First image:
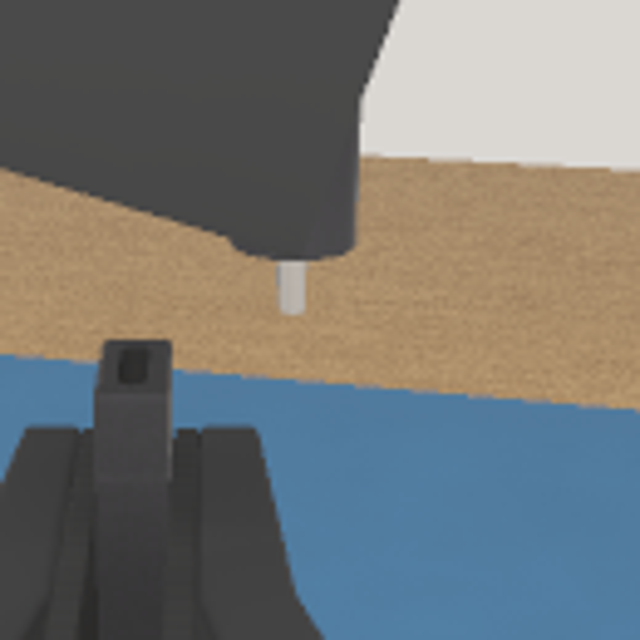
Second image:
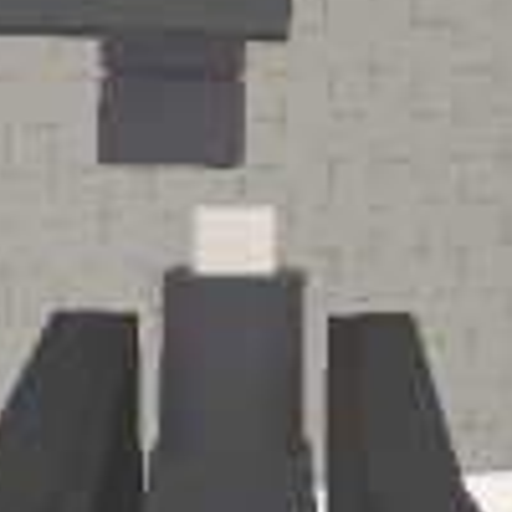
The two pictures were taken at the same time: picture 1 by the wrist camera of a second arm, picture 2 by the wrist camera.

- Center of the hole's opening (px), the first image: (133,365)
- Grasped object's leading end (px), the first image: (290,298)
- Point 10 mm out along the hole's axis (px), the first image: (131,241)
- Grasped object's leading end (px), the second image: (234,205)
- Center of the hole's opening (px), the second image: (172,165)
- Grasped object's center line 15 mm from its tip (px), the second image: (232,395)
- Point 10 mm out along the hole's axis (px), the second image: (168,304)
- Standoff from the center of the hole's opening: 3.8 mm
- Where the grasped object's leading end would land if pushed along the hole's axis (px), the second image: (235,158)
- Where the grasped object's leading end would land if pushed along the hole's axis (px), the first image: (290,343)
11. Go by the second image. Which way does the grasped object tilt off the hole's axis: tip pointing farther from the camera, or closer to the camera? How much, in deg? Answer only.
0°
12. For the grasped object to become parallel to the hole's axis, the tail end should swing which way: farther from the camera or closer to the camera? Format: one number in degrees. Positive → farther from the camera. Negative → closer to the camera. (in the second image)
0
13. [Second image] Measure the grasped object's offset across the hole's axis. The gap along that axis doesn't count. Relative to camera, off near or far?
Far
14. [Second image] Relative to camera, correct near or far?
Near
